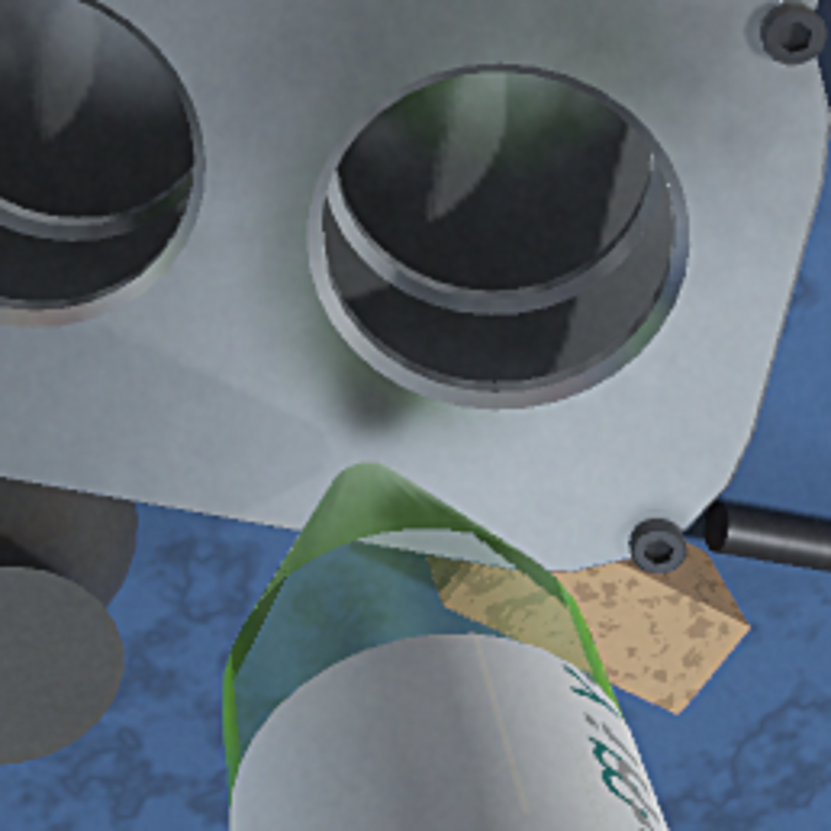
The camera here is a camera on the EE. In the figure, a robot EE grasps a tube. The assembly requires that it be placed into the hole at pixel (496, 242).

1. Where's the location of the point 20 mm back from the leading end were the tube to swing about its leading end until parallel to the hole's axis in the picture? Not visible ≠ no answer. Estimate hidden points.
(353, 657)
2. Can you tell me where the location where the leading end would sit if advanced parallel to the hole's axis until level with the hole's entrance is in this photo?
(370, 451)
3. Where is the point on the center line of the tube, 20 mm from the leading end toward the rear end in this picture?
(403, 659)
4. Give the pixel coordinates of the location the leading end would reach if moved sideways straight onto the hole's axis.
(498, 280)
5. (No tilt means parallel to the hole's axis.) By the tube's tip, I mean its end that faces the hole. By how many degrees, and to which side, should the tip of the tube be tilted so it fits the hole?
10° to the right
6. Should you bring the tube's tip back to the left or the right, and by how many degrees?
The right, 10°
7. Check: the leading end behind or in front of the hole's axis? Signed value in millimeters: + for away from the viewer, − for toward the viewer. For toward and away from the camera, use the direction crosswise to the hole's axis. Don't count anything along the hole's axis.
20
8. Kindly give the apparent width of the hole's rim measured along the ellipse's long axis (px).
356 px
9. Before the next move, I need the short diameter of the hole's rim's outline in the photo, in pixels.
320 px
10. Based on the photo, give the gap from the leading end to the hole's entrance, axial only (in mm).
7 mm
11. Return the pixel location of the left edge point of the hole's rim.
(320, 237)
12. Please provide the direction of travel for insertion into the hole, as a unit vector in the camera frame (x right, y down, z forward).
[0.08, -0.33, 0.94]
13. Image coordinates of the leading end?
(366, 496)
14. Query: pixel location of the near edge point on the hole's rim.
(502, 76)
